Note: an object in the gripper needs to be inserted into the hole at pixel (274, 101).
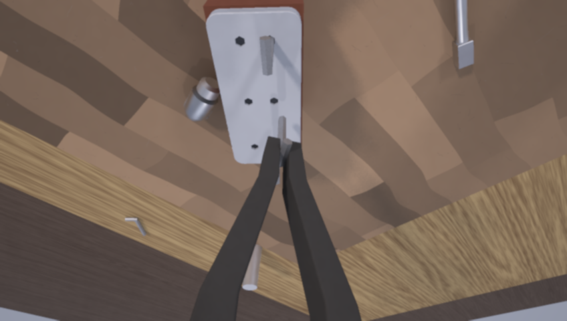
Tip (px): (282, 118)
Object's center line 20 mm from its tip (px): (281, 138)
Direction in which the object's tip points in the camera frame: [0.00, -0.68, 0.73]
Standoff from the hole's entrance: 9.8 mm
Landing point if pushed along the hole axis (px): (282, 109)
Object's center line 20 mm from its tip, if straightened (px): (282, 139)
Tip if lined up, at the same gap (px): (273, 110)
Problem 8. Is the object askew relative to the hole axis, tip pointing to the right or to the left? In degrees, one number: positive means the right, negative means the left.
1
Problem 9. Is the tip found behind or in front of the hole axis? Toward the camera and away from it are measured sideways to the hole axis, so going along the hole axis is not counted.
Behind
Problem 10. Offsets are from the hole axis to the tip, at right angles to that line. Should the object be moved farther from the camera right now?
No
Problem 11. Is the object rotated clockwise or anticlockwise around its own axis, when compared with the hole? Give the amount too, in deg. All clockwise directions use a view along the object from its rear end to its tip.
Unclear from this view: probably between 32 degrees clockwise and 1 degree anticlockwise. A closer look or another angle would help.
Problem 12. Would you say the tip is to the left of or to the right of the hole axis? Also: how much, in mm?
5.5 mm right
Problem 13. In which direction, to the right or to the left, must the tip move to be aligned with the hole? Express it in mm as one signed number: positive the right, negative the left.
-5.5
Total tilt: 1 degree
